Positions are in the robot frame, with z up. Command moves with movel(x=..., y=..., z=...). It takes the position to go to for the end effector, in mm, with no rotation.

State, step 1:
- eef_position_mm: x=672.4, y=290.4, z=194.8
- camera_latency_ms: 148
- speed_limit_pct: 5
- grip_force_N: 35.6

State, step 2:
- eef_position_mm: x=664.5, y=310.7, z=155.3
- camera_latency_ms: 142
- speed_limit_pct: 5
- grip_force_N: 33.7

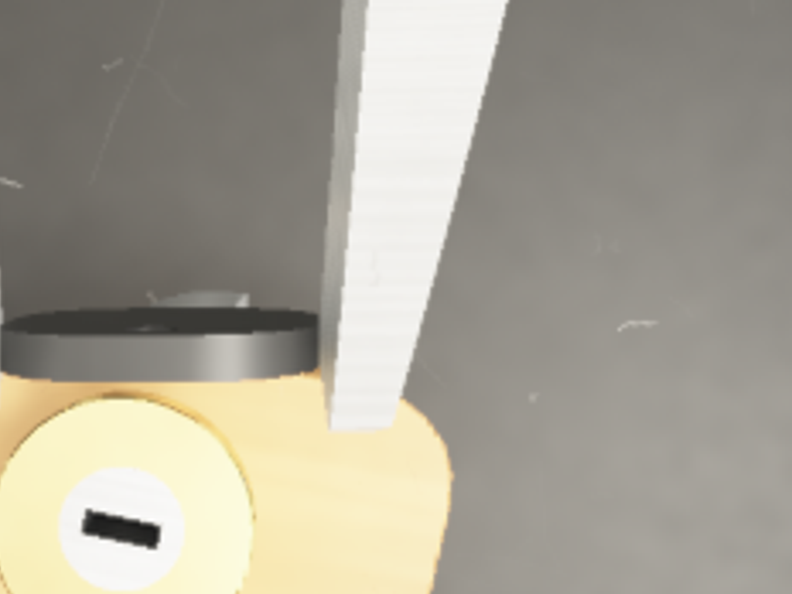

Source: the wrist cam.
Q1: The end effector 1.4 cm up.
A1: movel(x=664.5, y=310.7, z=169.3)
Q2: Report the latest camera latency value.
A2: 142 ms
